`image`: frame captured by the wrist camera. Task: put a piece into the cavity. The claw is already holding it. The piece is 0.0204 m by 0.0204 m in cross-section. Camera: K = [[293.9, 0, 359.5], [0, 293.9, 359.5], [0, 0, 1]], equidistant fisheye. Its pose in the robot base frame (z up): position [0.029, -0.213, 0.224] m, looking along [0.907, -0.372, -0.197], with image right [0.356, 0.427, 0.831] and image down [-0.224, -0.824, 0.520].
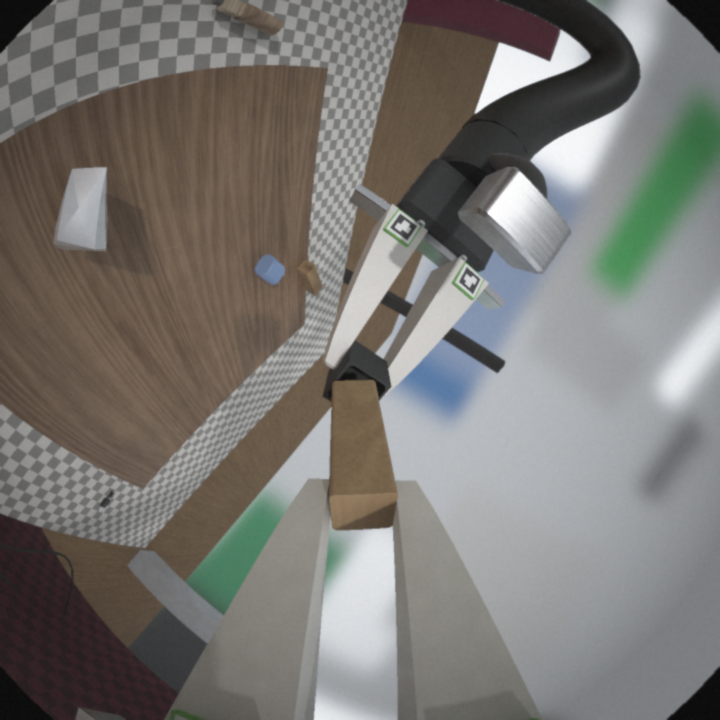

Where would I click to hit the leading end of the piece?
(353, 398)
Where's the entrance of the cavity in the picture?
(356, 391)
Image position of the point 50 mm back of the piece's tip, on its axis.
(360, 476)
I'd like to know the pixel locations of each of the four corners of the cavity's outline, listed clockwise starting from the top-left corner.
(350, 363), (388, 387), (361, 417), (325, 396)
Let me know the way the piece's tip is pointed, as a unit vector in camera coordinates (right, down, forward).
[-0.06, -0.44, 0.89]
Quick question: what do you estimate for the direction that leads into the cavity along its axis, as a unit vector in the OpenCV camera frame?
[0.01, -0.41, 0.91]
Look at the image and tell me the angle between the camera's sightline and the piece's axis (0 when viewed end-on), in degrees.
34 deg
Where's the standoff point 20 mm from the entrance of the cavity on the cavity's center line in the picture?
(355, 414)
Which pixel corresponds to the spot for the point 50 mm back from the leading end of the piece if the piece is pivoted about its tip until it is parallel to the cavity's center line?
(349, 472)
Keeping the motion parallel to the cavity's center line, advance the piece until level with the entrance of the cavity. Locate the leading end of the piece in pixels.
(354, 394)
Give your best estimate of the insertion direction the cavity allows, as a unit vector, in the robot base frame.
[0.92, 0.00, -0.38]
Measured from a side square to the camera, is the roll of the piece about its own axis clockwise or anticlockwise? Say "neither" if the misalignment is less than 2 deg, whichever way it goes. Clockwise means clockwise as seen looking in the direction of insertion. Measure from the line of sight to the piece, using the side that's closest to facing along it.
clockwise
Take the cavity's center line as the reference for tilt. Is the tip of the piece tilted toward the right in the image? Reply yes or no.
no
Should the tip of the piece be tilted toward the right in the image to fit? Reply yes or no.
yes
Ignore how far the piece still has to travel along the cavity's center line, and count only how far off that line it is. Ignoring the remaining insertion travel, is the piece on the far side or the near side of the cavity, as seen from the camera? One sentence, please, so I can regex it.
It is on the far side.
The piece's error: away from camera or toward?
Away from the camera.
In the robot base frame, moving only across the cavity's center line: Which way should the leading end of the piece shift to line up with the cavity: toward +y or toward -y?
+y
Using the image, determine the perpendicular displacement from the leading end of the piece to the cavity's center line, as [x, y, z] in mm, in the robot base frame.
[0.2, 1.9, 0.4]
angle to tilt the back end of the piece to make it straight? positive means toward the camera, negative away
+2°
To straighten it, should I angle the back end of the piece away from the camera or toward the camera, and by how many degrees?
Toward the camera, 2 degrees
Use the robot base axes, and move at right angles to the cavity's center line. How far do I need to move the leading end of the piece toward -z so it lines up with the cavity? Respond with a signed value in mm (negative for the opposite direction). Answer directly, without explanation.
-0.4
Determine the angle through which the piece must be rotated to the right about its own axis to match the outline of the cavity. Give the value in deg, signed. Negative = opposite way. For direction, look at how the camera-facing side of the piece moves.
35
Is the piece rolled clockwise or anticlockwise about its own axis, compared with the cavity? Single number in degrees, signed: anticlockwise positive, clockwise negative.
35
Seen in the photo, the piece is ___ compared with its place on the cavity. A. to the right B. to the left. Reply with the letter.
B
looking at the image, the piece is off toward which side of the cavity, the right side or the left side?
the left side
